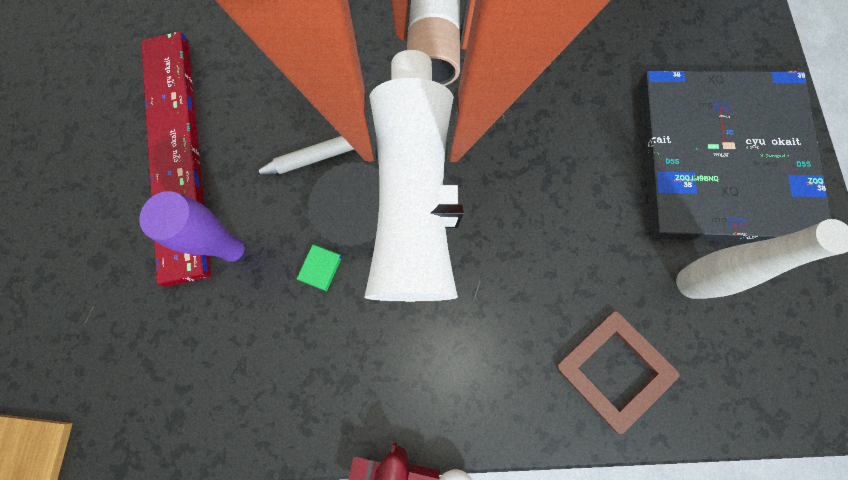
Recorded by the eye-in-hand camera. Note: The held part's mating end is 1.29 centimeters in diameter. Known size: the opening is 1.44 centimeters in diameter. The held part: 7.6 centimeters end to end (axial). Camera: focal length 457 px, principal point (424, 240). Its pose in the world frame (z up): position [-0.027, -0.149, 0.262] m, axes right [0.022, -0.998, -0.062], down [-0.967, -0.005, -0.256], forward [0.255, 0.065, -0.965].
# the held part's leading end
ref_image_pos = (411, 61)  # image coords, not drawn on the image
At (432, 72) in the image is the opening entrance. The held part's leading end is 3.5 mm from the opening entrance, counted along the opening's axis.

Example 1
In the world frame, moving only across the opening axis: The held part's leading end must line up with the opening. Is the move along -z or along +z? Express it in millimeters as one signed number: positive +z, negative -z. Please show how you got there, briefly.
Move right ≈ 7.2 mm, along [0.00, -1.00, -0.08]
Move to the far side ≈ 10.7 mm, along [0.01, 0.08, -1.00]
z: 7.2 × -0.08 + 10.7 × -1.0 = -11.3 mm
=> -11.3
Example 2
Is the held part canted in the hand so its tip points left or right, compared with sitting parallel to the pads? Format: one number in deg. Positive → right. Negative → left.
0
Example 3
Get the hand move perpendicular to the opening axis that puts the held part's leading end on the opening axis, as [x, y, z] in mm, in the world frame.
[0.1, -6.3, -11.2]
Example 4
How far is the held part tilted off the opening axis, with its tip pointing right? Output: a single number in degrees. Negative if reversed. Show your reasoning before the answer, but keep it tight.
Tip at (411, 61)
50 mm back along its center line: (411, 211)
If it were straight, that would be at (406, 208)
The difference has a component of 4.3 px right
At about 3.36 px/mm, that's 4.3 / 3.36 = 1.3 mm
Its back end leans asin(1.3 / 50) = 1° that way, so its tip points left
=> -1
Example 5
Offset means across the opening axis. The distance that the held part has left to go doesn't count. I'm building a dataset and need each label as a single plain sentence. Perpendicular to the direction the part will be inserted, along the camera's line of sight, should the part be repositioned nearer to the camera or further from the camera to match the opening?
It should be repositioned further from the camera.
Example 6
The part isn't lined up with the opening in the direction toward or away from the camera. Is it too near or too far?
Too near
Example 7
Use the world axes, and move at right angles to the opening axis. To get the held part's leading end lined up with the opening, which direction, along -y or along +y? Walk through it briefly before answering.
Move right ≈ 7.2 mm, along [0.00, -1.00, -0.08]
Move to the far side ≈ 10.7 mm, along [0.01, 0.08, -1.00]
y: 7.2 × -1.0 + 10.7 × 0.08 = -6.3 mm
=> -y
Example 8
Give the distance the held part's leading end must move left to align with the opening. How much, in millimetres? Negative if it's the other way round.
-7.2
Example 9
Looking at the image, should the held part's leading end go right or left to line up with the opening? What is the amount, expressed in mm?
right, 7.2 mm
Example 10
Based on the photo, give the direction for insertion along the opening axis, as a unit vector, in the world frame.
[1.00, 0.00, 0.01]
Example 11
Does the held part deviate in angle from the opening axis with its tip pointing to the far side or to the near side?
near side
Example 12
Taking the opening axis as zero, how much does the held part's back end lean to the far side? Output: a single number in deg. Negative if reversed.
2
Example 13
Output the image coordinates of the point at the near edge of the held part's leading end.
(411, 49)
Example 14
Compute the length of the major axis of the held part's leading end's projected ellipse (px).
38 px
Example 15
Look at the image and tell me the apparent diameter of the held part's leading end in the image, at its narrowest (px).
22 px
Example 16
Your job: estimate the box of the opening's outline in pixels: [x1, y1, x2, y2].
[412, 59, 453, 84]
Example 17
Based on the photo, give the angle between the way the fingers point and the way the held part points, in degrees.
90 deg
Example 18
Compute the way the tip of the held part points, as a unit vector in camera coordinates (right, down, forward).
[0.00, -0.98, 0.21]
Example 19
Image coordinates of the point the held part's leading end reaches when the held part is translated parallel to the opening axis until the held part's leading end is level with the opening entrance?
(411, 52)
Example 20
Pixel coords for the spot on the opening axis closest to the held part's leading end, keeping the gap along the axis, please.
(432, 81)
